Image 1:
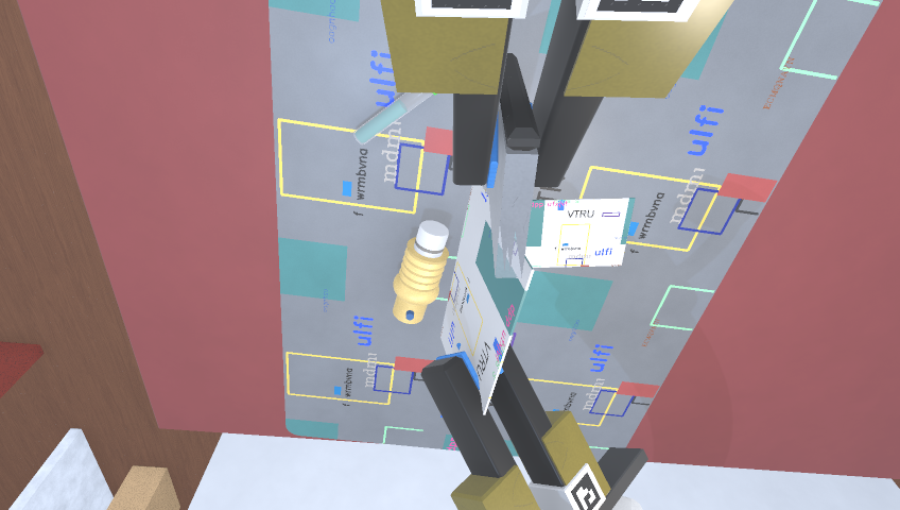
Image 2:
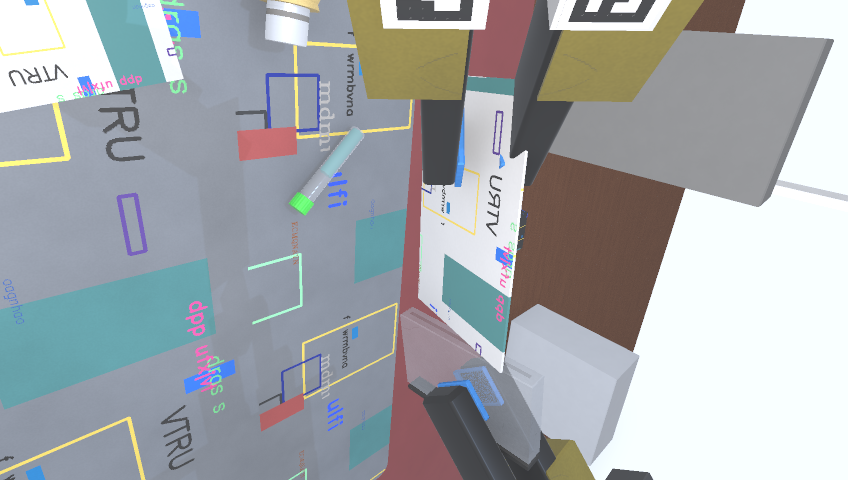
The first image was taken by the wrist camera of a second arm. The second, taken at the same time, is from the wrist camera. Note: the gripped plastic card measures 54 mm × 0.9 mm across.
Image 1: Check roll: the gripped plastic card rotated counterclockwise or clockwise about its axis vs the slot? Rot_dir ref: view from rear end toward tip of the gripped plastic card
Clockwise

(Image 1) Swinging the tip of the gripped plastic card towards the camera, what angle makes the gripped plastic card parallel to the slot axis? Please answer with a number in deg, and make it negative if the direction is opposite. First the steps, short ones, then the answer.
Tip at (500, 215)
50 mm back along its center line: (472, 324)
If it were straight, that would be at (490, 325)
The difference has a component of 1.8 px closer to the camera
At about 1.89 px/mm, that's 1.8 / 1.89 = 1.0 mm
Its rear end leans asin(1.0 / 50) = 1° that way, so its tip points farther from the camera
=> 1

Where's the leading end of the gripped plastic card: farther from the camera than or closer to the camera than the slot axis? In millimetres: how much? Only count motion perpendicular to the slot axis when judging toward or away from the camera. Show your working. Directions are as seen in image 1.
Image 1: tip at (500, 215), slot at (501, 215)
Image 2: tip at (454, 330), slot at (464, 341)
Let g be the gap along the axis, d the offset away from image 1's camera, and s the offset to the right in image 1
s ≈ -0.3 mm
In image 1 it looks -0.1 mm out along the axis: 0.84 g - 0.54 d = -0.1
In image 2 it looks 3.8 mm out along the axis: 0.77 g + 0.37 d - 0.52 s = 3.8
Solving: g = 2.7 mm, d = 4.3 mm
=> 4.3 mm farther

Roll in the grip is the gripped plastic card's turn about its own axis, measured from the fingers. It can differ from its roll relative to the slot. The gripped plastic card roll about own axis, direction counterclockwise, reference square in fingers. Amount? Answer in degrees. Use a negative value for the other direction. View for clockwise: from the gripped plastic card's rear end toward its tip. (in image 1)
30
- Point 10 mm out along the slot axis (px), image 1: (499, 242)
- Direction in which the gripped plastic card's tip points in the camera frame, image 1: [0.16, -0.78, -0.60]
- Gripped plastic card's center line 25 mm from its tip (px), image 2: (458, 267)
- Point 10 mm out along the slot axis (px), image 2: (463, 318)
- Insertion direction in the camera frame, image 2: [0.07, 0.89, 0.45]
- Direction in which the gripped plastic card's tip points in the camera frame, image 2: [-0.03, 0.93, 0.36]
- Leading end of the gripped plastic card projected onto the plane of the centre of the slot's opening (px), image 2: (455, 336)
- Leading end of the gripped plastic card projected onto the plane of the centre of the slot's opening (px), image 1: (501, 208)

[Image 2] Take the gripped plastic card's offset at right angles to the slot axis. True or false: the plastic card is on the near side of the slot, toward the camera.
False

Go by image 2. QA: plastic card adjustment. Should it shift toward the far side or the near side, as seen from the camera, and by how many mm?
Near side, 2.8 mm
